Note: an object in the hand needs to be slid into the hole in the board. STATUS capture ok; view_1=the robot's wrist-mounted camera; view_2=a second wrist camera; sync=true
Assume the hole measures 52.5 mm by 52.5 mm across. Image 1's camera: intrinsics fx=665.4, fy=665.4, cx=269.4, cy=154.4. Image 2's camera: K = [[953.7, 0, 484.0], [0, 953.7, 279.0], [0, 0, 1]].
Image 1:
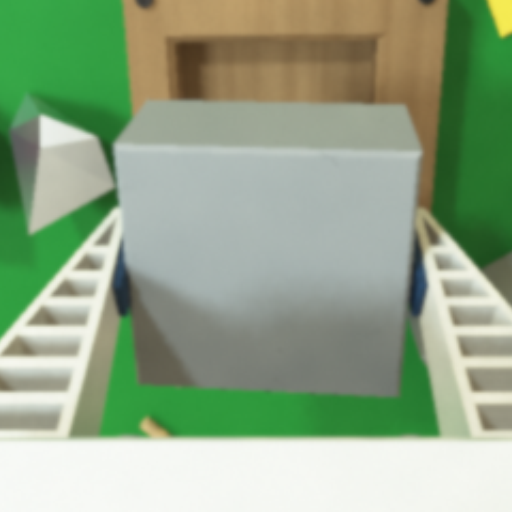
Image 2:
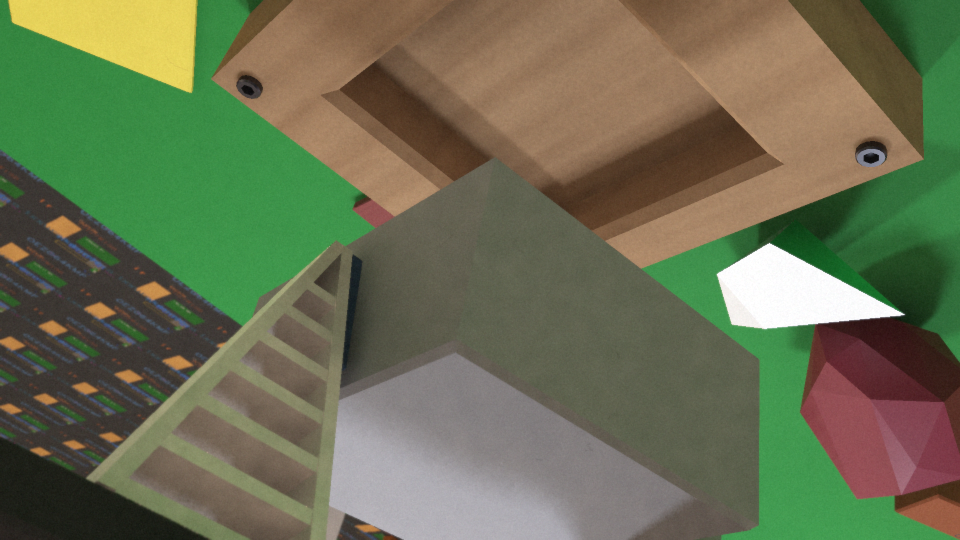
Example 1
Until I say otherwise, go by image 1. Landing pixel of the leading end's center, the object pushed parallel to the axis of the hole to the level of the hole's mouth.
(273, 150)
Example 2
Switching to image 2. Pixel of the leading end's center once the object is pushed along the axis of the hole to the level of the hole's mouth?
(558, 124)
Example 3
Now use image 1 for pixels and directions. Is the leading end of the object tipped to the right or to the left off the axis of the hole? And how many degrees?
Right, 4°
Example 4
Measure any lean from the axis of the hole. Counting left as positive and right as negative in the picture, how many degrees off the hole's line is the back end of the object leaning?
4°
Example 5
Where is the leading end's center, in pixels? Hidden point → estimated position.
(274, 214)
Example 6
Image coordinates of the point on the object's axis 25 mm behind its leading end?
(266, 280)
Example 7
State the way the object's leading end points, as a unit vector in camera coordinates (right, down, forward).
[0.07, -0.39, 0.92]
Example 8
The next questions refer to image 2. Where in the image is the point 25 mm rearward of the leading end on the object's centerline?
(472, 485)
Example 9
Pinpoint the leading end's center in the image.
(502, 322)
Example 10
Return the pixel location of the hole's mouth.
(542, 128)
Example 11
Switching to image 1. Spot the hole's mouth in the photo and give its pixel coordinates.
(276, 139)
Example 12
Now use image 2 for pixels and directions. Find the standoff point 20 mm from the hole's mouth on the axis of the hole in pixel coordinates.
(515, 217)
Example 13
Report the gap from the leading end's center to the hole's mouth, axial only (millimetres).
41 mm
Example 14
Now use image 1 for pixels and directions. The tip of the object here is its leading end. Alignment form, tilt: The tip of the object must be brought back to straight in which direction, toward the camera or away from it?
The tip must be brought back 2° away from the camera.
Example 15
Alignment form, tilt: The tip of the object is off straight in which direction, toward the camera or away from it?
The tip is off straight by 2° toward the camera.
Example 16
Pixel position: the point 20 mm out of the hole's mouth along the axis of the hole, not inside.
(277, 166)
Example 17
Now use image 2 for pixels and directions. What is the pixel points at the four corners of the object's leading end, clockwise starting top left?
(268, 293), (496, 158), (750, 353), (505, 429)
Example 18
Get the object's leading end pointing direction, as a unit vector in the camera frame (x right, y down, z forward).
[0.16, -0.81, 0.56]
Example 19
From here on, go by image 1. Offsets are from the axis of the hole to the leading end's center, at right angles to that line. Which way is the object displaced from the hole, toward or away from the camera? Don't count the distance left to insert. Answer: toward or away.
away
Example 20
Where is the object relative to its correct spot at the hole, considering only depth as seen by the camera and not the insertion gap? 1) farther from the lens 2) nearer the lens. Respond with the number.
1
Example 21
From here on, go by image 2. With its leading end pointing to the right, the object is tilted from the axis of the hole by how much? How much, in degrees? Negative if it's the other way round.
-5
